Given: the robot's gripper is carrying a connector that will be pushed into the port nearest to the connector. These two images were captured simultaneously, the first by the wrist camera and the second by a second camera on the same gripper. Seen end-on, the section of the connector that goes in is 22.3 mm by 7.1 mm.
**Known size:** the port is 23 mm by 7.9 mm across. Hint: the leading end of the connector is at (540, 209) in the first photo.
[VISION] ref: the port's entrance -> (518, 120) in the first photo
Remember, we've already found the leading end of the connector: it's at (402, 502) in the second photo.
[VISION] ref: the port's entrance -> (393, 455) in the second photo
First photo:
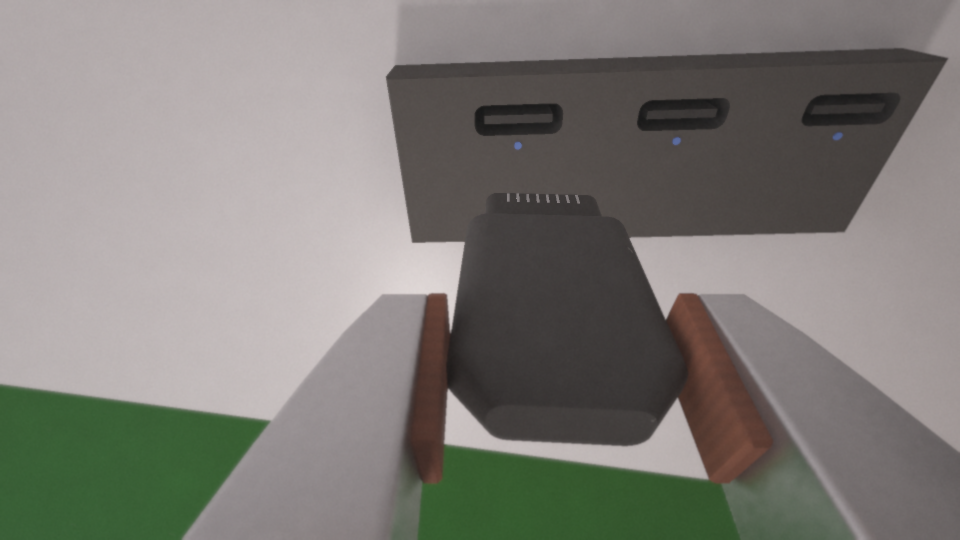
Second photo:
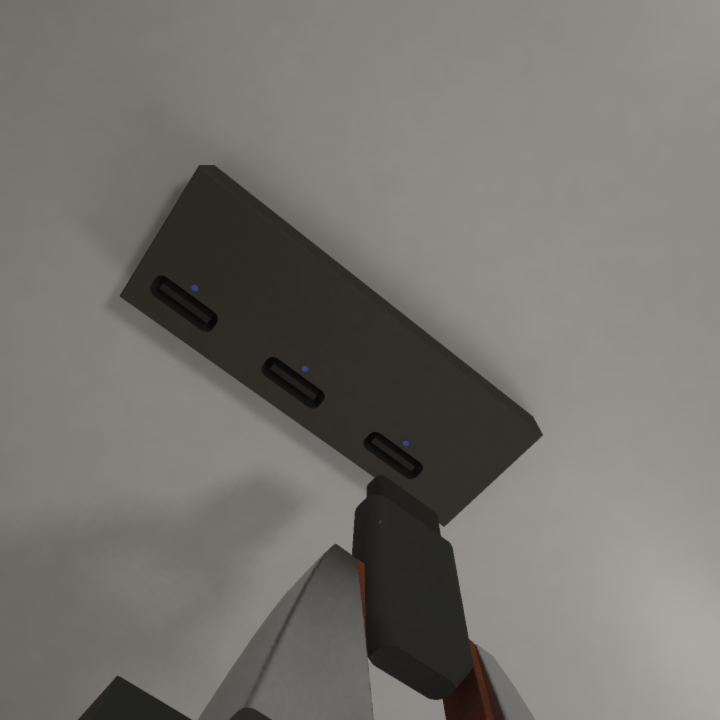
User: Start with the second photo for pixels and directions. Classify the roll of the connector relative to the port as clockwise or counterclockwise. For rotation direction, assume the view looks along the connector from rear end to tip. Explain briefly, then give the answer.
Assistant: Across its tip, its midline runs from (371, 480) to (432, 523)
Matched to the port, that would run from (370, 480) to (433, 522)
So it's rolled about 2° clockwise
So: Clockwise
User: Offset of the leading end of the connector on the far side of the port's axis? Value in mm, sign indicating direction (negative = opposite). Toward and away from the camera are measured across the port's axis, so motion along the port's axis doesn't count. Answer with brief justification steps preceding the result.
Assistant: The second photo: tip at (402, 502), port at (393, 455)
The first photo: tip at (540, 209), port at (518, 120)
Let g be the gap along the axis, d the offset away from the second photo's camera, and s the offset to the right in the second photo
s ≈ 2.8 mm
In the second photo it looks 12.4 mm out along the axis: 0.52 g + 0.85 d - 0.01 s = 12.4
In the first photo it looks 17.7 mm out along the axis: 0.31 g - 0.86 d + 0.41 s = 17.7
Solving: g = 34.8 mm, d = -6.7 mm
So: -6.7
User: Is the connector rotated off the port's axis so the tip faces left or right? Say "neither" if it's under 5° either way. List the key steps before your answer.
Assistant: Tip at (402, 502)
30 mm back along its center line: (408, 591)
If it were straight, that would be at (404, 586)
The difference has a component of 4.1 px right
At about 4.59 px/mm, that's 4.1 / 4.59 = 0.9 mm
Its rear end leans asin(0.9 / 30) = 2° that way, so its tip points left
So: neither
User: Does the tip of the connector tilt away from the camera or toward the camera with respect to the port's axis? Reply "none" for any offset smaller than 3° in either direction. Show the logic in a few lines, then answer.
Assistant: Tip at (402, 502)
30 mm back along its center line: (408, 591)
If it were straight, that would be at (404, 586)
The difference has a component of 4.5 px away from the camera
At about 3.55 px/mm, that's 4.5 / 3.55 = 1.3 mm
Its rear end leans asin(1.3 / 30) = 2° that way, so its tip points toward the camera
So: none
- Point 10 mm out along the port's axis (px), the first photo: (521, 133)
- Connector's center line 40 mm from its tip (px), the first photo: (560, 362)
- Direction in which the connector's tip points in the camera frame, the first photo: [0.05, -0.60, 0.80]
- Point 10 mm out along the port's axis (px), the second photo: (393, 472)
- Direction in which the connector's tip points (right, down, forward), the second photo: [0.04, -0.39, 0.92]
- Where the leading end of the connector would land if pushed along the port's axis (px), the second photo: (401, 438)
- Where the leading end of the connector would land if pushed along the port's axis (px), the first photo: (525, 146)
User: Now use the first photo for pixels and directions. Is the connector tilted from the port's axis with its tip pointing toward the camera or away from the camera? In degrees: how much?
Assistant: Away, 1°
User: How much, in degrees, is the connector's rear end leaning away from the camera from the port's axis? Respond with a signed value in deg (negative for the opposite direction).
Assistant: -1
